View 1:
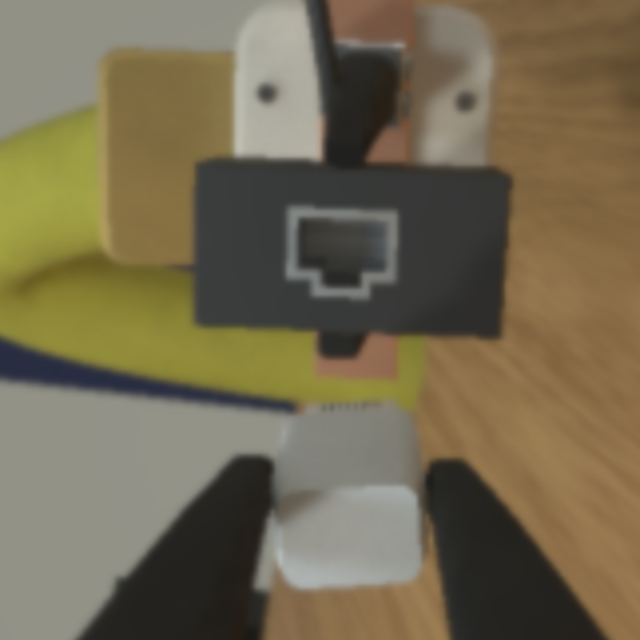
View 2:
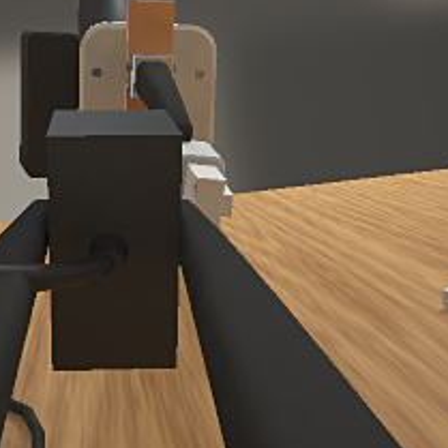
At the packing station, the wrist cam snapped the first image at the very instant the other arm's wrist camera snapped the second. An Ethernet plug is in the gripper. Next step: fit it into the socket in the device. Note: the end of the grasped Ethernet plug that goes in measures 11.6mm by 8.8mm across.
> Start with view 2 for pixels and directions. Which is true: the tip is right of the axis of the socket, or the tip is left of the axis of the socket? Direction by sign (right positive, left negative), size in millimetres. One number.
20.6
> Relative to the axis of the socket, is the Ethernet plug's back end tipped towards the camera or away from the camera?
Away
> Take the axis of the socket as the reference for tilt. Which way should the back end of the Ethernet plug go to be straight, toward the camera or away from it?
Toward the camera, by 2°.
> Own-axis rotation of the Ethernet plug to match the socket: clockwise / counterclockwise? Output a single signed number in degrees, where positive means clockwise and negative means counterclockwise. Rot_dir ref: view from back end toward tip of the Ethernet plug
6
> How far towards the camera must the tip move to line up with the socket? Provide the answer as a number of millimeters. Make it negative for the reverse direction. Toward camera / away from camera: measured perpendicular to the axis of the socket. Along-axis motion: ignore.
9.7
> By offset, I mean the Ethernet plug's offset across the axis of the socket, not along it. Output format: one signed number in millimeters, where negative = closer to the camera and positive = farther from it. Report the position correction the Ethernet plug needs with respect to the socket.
-9.7
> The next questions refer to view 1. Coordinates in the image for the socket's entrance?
[342, 245]
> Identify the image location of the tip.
[352, 426]
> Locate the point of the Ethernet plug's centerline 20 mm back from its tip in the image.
[351, 470]
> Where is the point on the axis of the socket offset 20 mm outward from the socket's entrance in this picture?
[335, 263]
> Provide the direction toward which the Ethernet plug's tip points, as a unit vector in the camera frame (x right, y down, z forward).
[-0.01, -0.25, 0.97]
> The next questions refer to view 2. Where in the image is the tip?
[207, 204]
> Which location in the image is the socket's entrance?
[105, 205]
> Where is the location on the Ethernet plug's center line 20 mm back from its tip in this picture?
[195, 183]
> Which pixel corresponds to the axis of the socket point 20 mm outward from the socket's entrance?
[103, 180]
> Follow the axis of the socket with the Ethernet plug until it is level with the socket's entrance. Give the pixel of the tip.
[214, 215]
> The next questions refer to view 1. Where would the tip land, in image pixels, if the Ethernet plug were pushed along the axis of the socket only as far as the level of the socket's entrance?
[354, 411]
